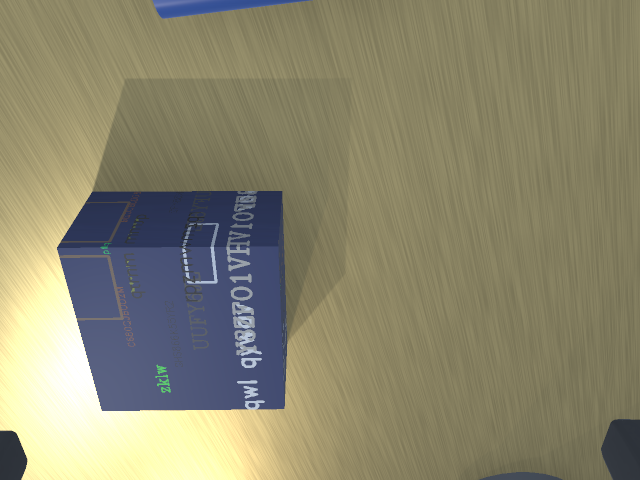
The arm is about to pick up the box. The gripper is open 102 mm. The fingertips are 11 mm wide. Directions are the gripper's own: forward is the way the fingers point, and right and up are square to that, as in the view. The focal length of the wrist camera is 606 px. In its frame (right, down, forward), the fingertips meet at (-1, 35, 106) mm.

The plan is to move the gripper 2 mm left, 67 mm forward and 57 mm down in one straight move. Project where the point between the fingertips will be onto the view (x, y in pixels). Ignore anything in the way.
(307, 385)

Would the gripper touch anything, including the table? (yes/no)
no

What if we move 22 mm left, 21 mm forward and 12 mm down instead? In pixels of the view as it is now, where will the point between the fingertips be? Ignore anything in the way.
(214, 398)

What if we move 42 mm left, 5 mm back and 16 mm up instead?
(39, 402)

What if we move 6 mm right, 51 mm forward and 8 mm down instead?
(339, 297)

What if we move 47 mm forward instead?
(313, 279)

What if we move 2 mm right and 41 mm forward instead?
(320, 296)

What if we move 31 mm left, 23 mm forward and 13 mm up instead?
(153, 303)
